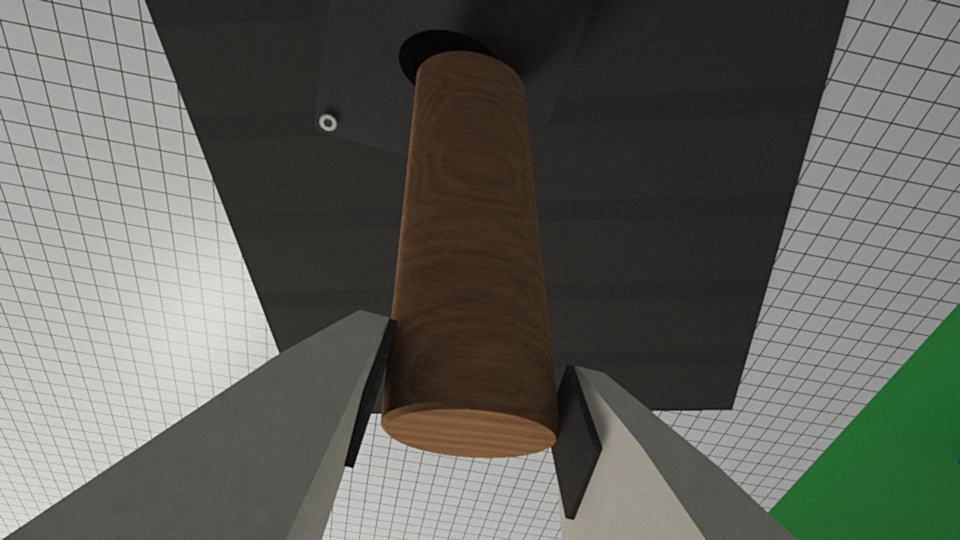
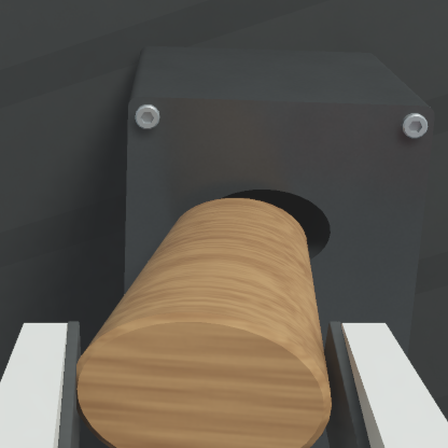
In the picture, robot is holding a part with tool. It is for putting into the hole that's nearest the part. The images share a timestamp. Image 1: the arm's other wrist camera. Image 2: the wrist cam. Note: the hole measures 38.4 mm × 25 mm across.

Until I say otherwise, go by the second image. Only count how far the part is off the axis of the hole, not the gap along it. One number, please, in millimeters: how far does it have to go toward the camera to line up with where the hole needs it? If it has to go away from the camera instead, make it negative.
-2.0 mm
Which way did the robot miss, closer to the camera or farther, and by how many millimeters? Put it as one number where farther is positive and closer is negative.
-2.0 mm
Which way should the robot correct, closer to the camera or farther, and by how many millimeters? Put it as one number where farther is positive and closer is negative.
+2.0 mm
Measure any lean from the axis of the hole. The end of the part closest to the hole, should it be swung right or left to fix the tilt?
It should be swung left.
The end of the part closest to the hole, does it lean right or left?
It leans right.
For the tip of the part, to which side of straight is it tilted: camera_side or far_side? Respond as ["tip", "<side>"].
["tip", "far_side"]
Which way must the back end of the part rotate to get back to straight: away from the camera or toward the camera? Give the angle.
Away from the camera, 13°
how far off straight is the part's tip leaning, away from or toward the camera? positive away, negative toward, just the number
+13°
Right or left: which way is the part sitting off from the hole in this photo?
left
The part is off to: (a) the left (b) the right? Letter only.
a
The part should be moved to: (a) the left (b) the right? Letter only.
b
